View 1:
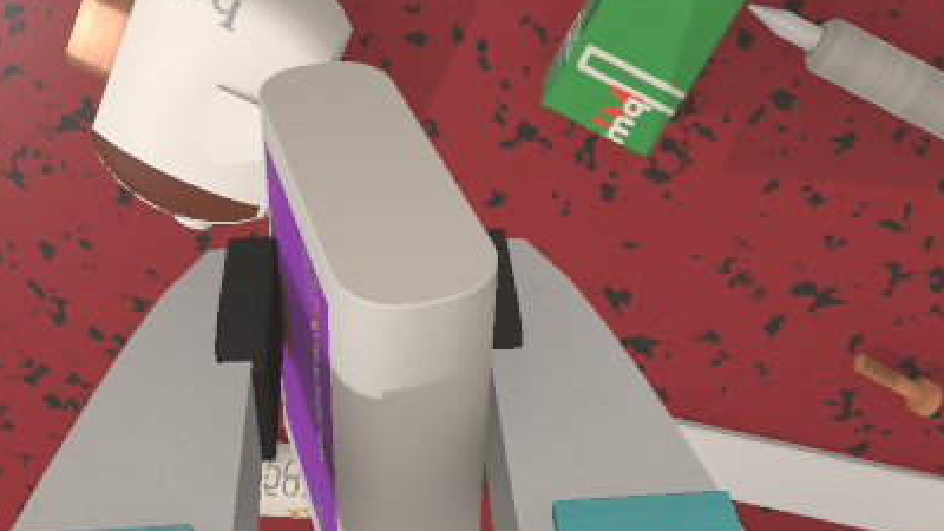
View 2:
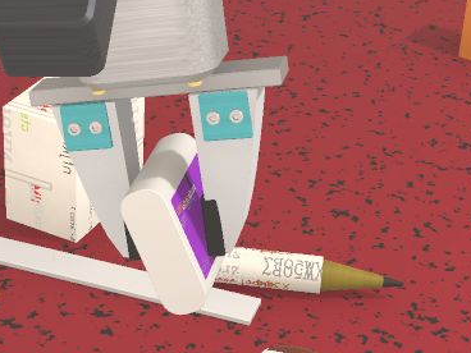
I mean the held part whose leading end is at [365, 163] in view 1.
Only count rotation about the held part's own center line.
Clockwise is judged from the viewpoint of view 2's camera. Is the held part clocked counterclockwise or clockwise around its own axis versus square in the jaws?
Counterclockwise
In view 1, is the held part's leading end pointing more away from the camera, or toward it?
Toward
